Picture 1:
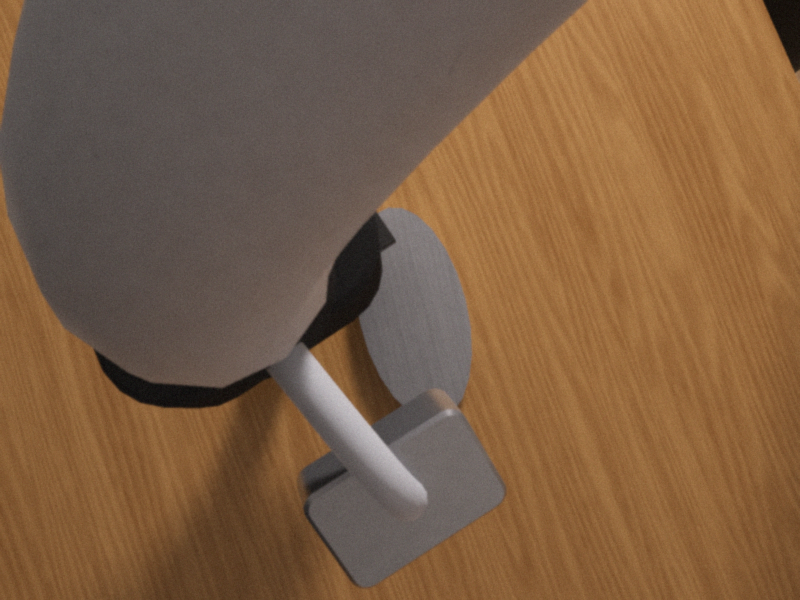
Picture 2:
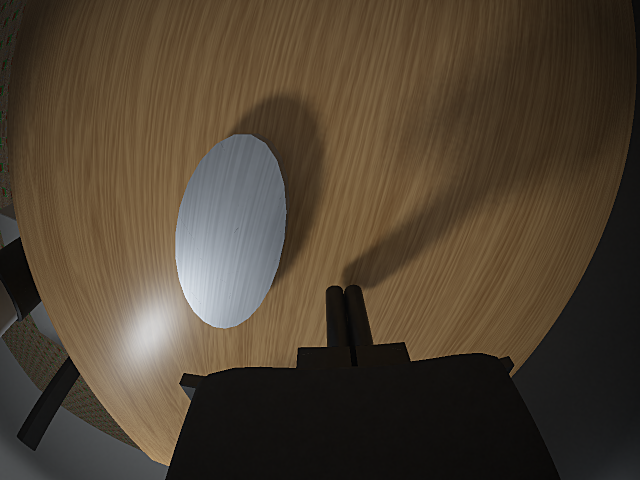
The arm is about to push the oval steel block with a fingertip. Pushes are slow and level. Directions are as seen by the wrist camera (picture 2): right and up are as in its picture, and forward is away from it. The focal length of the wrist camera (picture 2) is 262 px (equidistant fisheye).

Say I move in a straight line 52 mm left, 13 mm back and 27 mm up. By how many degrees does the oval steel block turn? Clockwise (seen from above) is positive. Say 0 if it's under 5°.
0

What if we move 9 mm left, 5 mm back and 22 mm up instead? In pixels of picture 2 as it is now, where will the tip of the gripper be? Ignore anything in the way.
(326, 255)
